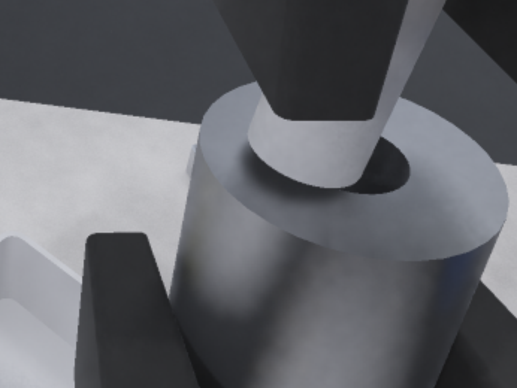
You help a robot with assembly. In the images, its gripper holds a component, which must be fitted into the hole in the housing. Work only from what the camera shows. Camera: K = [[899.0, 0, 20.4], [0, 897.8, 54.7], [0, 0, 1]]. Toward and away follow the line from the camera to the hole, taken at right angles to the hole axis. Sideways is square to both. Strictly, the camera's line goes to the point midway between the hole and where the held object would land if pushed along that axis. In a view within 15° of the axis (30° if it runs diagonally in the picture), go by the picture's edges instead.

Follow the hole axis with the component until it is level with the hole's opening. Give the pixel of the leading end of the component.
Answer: [302, 158]

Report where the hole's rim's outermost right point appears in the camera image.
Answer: [410, 173]

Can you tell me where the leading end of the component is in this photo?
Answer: [304, 150]

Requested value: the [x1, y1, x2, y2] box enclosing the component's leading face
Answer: [247, 116, 362, 188]

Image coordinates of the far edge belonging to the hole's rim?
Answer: [355, 126]

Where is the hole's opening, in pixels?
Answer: [348, 156]

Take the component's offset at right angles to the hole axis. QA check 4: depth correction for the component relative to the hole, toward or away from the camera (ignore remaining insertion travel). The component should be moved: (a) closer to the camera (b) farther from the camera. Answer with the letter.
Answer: b

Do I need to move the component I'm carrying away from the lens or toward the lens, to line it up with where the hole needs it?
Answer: I need to move it away from the lens.

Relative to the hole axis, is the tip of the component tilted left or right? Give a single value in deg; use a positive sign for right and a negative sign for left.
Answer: -7

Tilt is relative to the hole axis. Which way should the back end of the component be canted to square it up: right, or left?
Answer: It should be canted left.

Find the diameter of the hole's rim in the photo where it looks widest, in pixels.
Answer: 126

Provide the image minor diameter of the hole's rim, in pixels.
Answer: 65

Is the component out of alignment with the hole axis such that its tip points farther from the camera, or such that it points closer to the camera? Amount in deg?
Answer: 3° closer

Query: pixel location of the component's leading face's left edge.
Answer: [248, 128]

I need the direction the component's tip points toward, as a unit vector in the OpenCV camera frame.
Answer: [-0.18, 0.84, 0.50]

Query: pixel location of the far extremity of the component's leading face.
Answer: [312, 123]

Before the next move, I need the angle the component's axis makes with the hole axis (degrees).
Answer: 8
